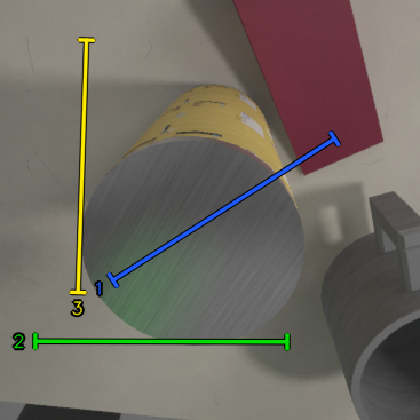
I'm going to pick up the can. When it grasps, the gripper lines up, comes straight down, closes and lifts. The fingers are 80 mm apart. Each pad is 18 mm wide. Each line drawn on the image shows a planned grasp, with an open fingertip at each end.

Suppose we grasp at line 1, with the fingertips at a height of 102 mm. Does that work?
Yes.
